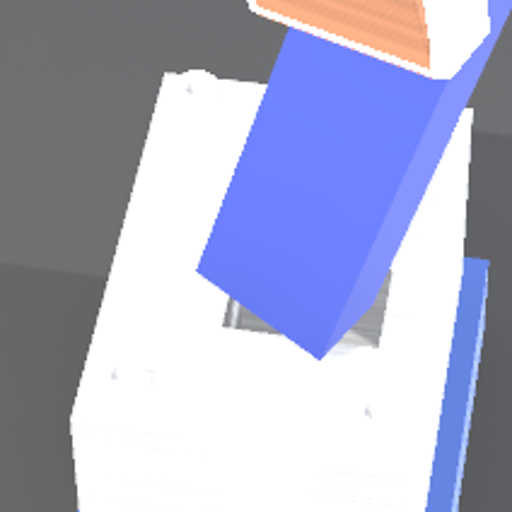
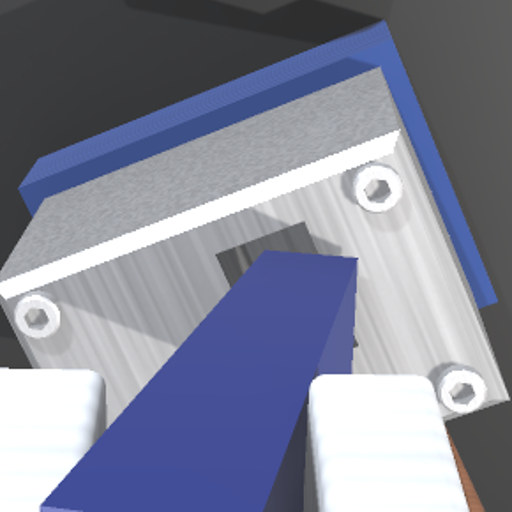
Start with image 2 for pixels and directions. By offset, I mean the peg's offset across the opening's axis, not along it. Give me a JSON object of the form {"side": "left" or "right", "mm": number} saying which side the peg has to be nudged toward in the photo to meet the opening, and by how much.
{"side": "left", "mm": 3}

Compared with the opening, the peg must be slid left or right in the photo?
Left

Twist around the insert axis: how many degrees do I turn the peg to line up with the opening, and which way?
24°, counterclockwise

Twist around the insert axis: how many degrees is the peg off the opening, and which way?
24°, clockwise

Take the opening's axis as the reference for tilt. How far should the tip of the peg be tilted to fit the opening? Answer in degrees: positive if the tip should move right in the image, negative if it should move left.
-7°

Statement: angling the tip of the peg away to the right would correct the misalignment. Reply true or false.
false

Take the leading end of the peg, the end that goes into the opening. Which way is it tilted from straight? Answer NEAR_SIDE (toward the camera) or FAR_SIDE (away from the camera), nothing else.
FAR_SIDE

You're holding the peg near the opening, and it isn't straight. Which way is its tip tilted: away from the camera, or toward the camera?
away

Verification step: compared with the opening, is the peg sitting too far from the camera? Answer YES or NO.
YES

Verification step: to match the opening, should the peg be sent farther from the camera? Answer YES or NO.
NO
